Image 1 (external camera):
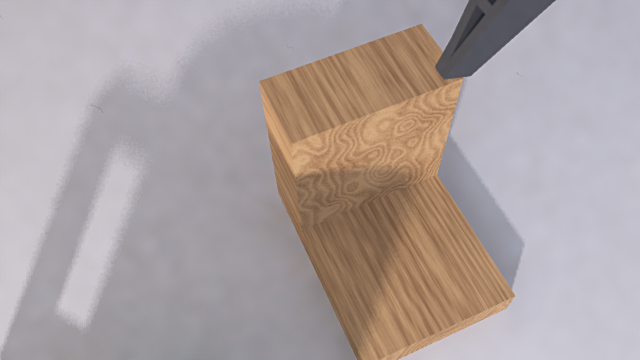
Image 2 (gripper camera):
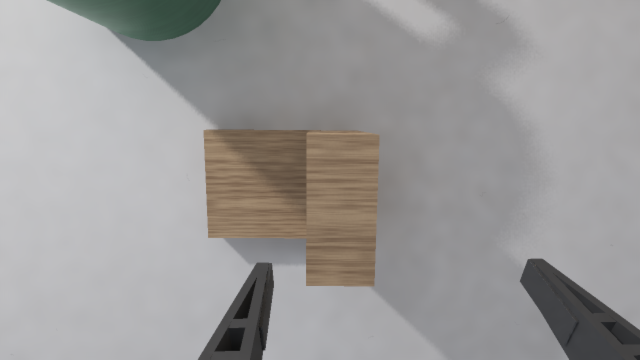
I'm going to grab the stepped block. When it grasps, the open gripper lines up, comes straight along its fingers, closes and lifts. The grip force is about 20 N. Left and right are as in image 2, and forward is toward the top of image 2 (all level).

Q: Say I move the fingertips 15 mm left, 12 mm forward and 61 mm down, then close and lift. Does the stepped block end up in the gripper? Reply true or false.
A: true

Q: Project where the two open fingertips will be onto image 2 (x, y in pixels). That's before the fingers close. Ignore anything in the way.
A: [255, 194] and [416, 192]

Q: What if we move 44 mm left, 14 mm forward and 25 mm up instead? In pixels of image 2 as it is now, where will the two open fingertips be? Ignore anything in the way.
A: [58, 263] and [395, 258]

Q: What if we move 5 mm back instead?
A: [273, 287] and [521, 284]

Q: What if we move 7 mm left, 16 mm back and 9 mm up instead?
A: [246, 340] and [511, 335]

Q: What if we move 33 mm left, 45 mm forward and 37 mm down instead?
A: [196, 120] and [392, 118]

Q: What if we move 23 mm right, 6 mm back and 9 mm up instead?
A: [352, 307] and [621, 303]

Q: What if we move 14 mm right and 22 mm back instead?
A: [320, 341] and [561, 337]
